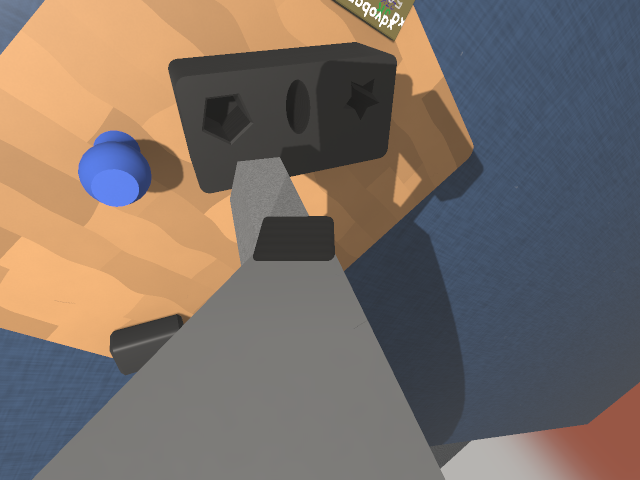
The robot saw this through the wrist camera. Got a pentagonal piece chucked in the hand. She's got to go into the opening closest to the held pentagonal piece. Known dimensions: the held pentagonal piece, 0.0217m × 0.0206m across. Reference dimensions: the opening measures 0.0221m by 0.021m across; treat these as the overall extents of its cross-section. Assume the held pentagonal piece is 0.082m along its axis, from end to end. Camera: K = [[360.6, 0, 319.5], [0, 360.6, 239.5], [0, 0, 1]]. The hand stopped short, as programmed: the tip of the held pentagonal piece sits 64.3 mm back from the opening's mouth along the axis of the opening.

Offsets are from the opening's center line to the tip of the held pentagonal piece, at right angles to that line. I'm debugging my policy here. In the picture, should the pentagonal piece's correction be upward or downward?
Upward

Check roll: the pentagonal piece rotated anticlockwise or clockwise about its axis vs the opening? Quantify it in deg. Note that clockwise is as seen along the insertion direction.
2 degrees clockwise

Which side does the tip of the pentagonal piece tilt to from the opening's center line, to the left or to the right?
right

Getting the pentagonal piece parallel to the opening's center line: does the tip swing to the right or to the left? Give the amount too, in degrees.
7 degrees left

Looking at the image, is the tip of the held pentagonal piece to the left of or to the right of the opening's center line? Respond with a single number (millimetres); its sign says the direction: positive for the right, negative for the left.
-1.8

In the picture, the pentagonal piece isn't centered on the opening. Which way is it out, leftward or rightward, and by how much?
Leftward, 1.8 mm

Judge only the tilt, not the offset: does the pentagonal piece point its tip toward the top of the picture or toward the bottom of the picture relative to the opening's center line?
down

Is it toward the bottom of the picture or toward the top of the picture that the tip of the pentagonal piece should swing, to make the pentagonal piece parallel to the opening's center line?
up

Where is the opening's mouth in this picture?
(226, 118)

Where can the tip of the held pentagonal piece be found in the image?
(260, 184)

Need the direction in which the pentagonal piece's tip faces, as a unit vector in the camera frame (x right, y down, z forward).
[-0.28, -0.55, 0.79]

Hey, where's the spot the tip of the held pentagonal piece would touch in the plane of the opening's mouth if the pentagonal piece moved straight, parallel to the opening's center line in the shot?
(223, 121)

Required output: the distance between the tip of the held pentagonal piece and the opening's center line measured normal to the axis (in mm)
2.1

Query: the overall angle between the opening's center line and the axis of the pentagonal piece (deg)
7
